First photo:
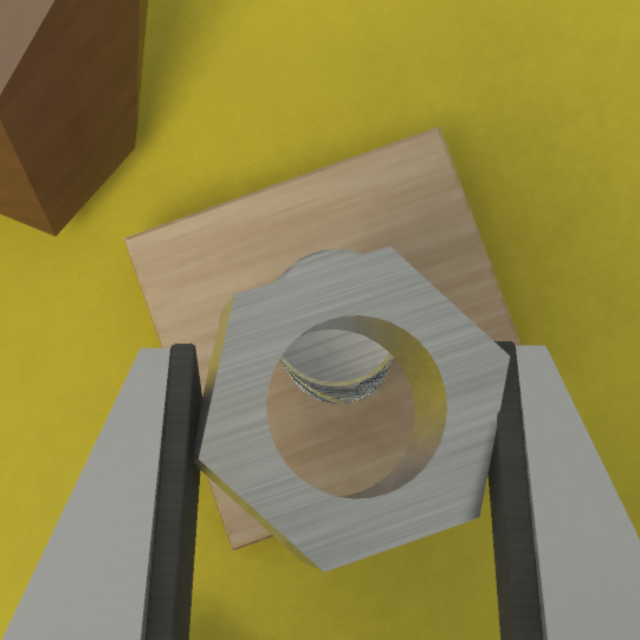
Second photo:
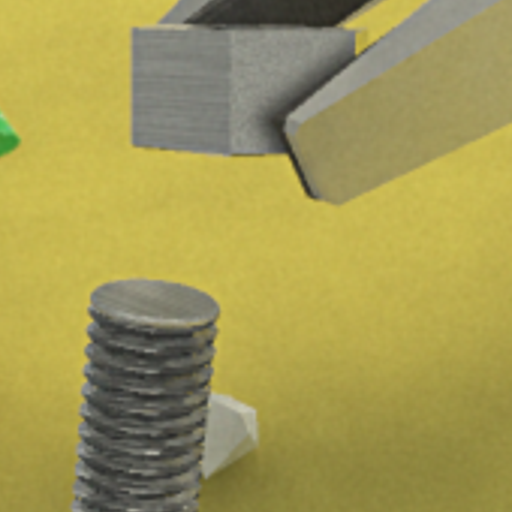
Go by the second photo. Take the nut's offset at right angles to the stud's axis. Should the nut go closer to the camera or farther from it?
Closer

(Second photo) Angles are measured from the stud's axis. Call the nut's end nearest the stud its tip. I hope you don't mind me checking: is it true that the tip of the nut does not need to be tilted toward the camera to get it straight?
Yes

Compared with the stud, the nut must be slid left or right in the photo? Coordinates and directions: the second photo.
Left

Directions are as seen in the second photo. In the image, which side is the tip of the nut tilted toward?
Right

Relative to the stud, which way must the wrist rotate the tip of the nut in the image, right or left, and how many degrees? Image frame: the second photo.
Left, 6 degrees

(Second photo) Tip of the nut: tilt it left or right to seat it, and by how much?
Left by 6°
